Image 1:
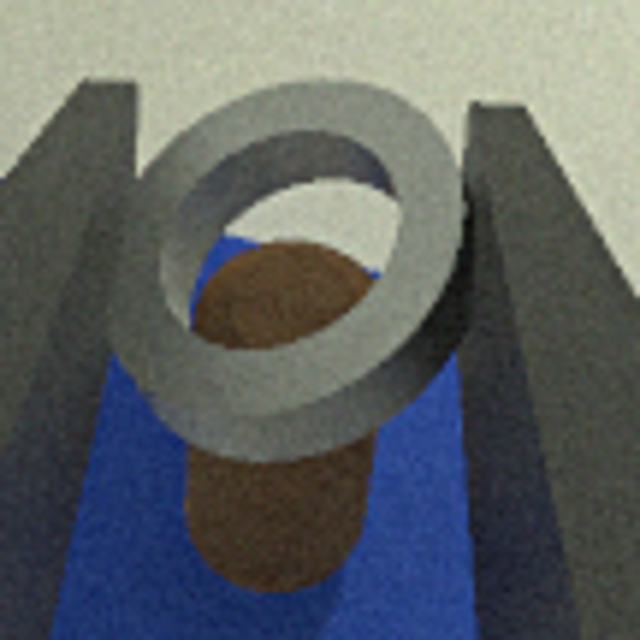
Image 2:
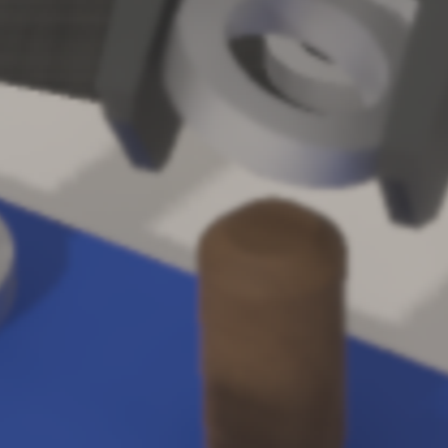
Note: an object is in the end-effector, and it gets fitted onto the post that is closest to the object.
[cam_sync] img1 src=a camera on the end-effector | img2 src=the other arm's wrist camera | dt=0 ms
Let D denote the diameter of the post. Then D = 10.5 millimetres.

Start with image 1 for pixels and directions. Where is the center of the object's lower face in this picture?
(305, 285)

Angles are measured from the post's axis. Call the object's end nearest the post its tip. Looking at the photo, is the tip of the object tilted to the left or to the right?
To the right.

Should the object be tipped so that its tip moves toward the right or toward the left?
Its tip should move toward the left.

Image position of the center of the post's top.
(295, 304)

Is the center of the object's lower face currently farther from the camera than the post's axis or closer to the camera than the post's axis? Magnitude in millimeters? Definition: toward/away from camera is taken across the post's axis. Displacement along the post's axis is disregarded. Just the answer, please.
closer, 4.2 mm

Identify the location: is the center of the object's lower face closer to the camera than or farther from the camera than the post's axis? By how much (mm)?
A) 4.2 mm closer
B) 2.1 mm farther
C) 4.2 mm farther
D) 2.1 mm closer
A

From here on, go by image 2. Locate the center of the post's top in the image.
(271, 226)

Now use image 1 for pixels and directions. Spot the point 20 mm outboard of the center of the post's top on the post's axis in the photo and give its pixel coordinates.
(318, 53)

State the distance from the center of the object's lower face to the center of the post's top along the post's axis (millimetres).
8.2 mm

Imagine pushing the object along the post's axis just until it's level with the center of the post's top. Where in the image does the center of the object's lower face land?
(296, 379)

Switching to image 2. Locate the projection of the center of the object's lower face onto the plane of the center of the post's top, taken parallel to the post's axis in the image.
(287, 188)

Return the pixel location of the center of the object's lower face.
(286, 93)
